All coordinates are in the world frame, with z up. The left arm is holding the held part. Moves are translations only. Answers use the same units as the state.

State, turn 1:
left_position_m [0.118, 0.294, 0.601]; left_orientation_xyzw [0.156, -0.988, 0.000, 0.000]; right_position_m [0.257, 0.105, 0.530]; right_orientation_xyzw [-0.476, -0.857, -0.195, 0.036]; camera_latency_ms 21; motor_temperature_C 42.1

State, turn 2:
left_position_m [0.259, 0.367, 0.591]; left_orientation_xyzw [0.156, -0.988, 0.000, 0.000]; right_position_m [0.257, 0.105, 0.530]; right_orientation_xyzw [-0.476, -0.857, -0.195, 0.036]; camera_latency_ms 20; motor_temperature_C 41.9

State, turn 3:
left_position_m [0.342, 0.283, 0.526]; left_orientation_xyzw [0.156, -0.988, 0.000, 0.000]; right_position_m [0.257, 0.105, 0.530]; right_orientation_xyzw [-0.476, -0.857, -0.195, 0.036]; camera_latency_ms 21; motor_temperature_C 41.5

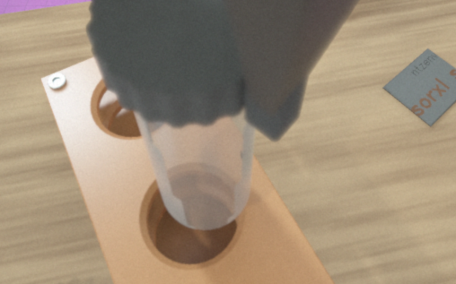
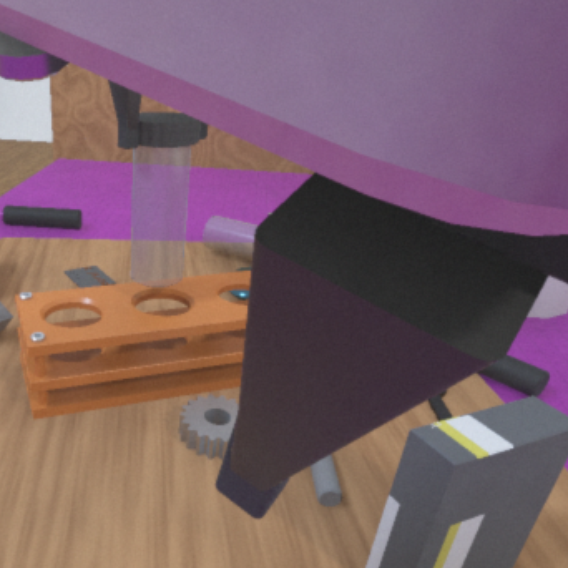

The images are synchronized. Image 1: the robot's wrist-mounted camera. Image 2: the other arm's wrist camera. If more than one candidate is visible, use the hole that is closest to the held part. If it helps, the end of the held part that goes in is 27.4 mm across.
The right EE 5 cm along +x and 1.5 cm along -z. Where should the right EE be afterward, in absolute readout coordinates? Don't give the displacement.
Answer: [0.307, 0.105, 0.515]
